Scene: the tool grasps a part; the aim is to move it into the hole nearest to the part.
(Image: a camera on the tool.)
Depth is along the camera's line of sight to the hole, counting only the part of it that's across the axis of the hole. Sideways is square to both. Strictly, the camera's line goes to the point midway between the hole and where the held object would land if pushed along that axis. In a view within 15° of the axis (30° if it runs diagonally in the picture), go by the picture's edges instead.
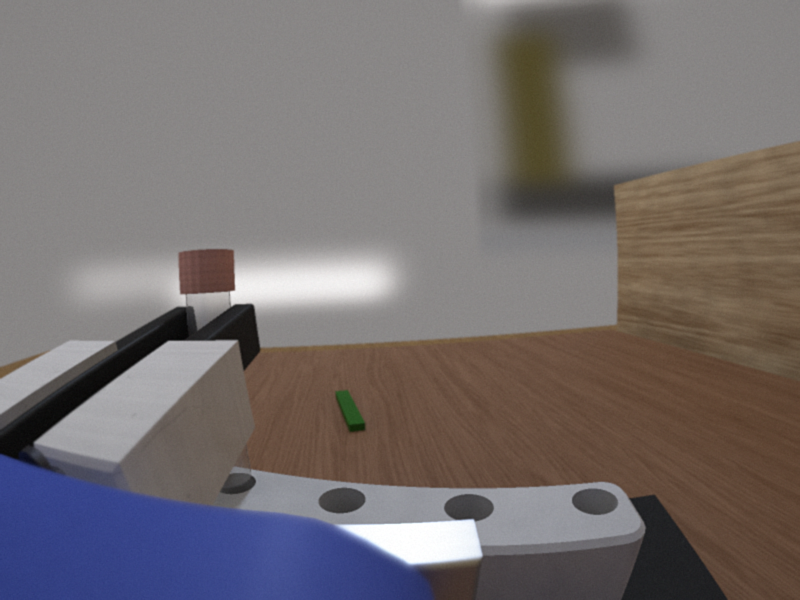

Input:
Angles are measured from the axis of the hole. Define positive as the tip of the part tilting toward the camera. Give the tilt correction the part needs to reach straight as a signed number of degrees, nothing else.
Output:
-2
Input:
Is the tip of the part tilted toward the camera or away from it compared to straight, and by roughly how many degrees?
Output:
Toward the camera, 2°
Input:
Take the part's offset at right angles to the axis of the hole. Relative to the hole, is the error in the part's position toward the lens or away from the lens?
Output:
Toward the lens
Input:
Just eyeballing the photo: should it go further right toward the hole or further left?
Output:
It should go further right.
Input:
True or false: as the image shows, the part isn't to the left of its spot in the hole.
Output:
False
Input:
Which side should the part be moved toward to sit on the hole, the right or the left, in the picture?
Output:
right
